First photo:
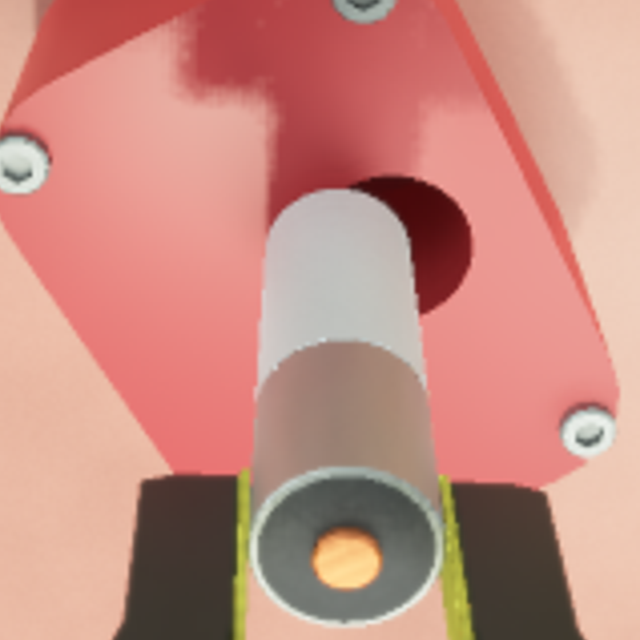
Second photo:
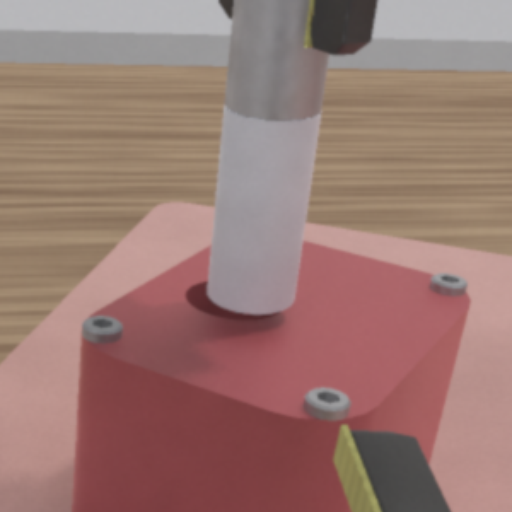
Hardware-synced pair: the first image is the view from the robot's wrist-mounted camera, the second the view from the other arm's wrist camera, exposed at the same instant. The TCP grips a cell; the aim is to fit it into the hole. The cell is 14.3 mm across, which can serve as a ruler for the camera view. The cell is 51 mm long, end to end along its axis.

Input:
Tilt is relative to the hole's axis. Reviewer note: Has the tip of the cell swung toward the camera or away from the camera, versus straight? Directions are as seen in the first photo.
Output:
The tip has swung 3° away from the camera.
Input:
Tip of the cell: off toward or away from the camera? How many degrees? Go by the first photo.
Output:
Away, 3°
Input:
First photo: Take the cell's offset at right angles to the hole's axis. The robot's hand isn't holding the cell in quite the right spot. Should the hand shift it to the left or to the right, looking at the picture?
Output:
It should shift it to the right.
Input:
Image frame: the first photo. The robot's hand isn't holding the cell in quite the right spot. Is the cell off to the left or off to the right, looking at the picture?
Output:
It's off to the left.
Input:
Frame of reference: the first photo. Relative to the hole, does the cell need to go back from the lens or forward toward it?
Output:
Back from the lens, 2 mm.
